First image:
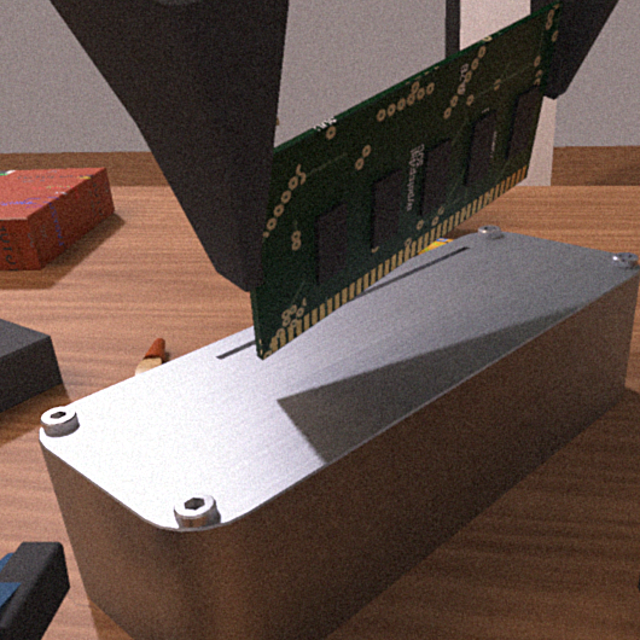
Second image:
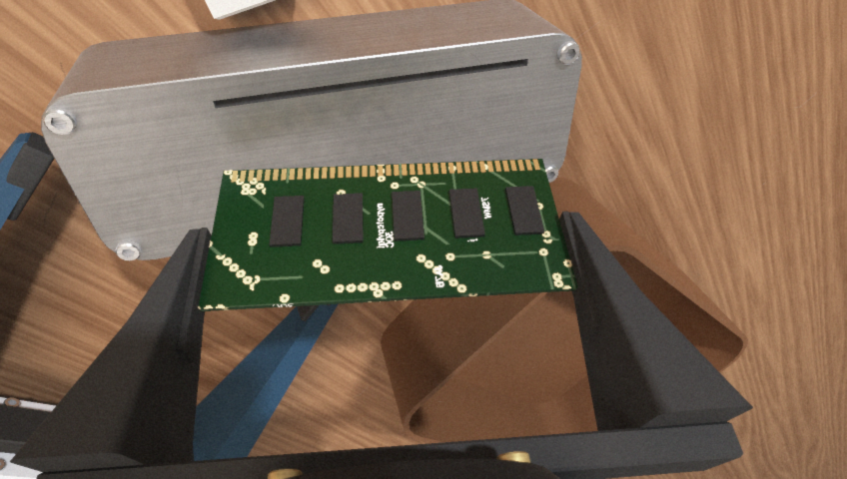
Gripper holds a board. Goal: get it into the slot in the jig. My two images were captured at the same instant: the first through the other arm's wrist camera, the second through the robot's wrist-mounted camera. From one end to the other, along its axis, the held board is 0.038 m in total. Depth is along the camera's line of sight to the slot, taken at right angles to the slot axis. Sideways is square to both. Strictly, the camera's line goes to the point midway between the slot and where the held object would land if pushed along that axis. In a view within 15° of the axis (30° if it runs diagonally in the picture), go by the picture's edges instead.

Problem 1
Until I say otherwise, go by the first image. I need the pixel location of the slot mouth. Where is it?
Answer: (360, 295)
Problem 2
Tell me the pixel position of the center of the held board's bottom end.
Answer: (408, 257)
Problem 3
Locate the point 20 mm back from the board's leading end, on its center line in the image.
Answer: (415, 169)
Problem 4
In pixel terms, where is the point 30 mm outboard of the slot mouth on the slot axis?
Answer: (353, 159)
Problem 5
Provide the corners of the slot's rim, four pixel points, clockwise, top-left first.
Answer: (221, 354), (461, 248), (467, 249), (227, 357)
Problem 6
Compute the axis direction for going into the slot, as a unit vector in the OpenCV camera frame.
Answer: [0.05, 0.86, 0.51]
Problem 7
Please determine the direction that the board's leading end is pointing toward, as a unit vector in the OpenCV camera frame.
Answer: [-0.02, 0.64, 0.77]
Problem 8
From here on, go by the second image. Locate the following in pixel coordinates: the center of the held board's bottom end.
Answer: (386, 165)
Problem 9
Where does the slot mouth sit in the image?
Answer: (380, 82)
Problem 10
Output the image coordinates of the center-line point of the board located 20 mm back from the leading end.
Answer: (389, 230)
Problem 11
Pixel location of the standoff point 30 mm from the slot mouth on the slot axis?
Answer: (410, 137)
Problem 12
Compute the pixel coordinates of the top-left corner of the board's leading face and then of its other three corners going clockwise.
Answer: (231, 169), (535, 158), (534, 162), (232, 174)
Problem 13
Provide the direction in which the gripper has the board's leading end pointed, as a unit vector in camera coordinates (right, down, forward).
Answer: [-0.08, -0.83, 0.55]
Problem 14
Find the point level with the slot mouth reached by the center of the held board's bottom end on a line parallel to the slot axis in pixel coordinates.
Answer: (375, 141)
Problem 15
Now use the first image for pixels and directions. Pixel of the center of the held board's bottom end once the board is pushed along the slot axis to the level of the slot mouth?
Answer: (409, 316)
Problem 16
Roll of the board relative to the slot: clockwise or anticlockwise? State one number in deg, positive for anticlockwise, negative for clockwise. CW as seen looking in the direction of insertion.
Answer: 0
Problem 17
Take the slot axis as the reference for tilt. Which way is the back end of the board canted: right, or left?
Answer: It's canted right.
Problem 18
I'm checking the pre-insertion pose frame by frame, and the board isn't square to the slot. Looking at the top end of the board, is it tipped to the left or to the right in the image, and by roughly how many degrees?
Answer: To the right, about 4°
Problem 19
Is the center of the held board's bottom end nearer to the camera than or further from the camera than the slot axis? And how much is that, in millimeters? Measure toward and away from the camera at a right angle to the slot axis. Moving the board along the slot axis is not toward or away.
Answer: 13.2 mm nearer
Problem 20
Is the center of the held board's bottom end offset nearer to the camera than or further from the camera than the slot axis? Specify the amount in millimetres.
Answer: 13.2 mm nearer
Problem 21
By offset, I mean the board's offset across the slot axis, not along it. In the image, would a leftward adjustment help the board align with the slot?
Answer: Yes
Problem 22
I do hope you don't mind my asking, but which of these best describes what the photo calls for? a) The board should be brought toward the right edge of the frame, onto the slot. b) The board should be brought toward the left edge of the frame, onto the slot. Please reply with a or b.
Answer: b
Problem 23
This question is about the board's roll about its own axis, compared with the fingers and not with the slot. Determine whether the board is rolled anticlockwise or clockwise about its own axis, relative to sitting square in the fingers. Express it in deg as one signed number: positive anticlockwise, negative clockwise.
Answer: 0
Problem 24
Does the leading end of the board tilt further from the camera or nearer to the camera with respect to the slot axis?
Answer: Further
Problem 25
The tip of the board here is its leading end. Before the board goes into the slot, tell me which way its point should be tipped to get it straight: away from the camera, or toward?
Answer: Toward
